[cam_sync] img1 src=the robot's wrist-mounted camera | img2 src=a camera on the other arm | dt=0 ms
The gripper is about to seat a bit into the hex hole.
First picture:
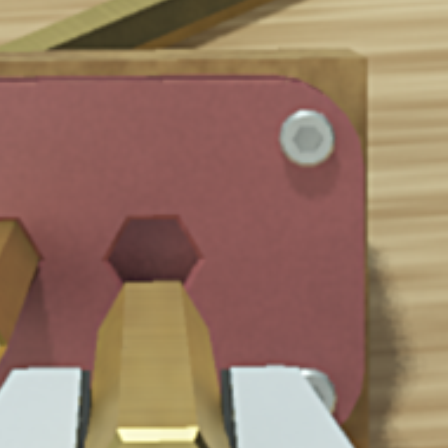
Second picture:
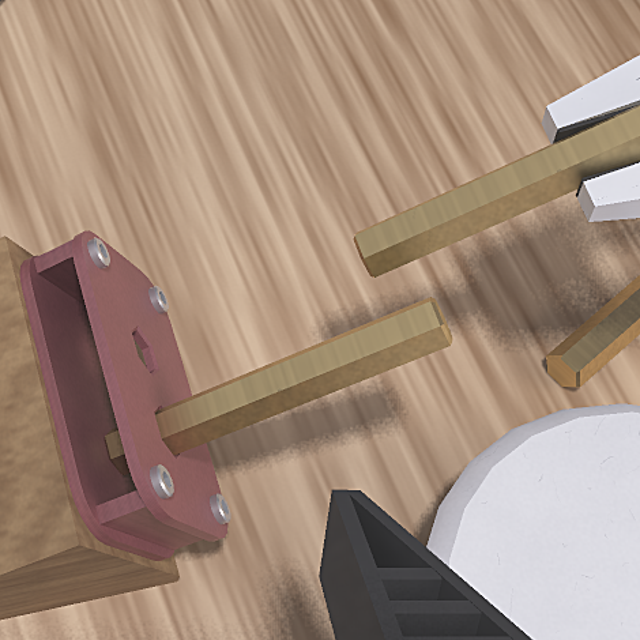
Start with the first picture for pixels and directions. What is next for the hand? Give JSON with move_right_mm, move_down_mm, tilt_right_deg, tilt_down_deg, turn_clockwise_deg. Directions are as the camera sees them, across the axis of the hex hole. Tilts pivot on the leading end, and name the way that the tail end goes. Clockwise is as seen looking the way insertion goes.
{"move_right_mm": 0.0, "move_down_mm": 0.0, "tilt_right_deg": 0, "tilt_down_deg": 0, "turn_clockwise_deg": 0}
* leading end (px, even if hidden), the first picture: (153, 328)
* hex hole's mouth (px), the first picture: (153, 260)
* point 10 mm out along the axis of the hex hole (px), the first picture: (153, 274)
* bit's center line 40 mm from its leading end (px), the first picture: (156, 431)
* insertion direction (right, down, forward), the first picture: [0.00, -0.06, 1.00]
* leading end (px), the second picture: (362, 256)
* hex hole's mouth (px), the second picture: (145, 350)
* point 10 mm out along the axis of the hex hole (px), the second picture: (197, 328)
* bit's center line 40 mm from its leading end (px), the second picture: (615, 143)
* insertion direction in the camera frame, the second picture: [-0.85, 0.38, 0.37]
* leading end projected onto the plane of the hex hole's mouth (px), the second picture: (145, 351)
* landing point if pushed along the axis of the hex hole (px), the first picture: (153, 260)
